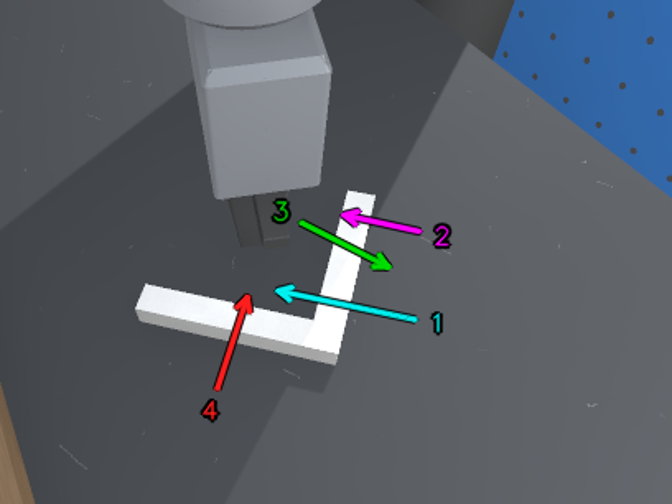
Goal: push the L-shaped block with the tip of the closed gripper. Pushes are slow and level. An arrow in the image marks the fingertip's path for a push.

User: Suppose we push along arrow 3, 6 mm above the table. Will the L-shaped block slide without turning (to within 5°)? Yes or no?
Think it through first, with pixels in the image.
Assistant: The push goes from [301, 222] to [388, 266].
In the image, it goes mostly right.
The center of mass is at [288, 294].
The push's line passes above the center of mass.
Pushing right, above the center of mass, turns it clockwise.
Answer: No
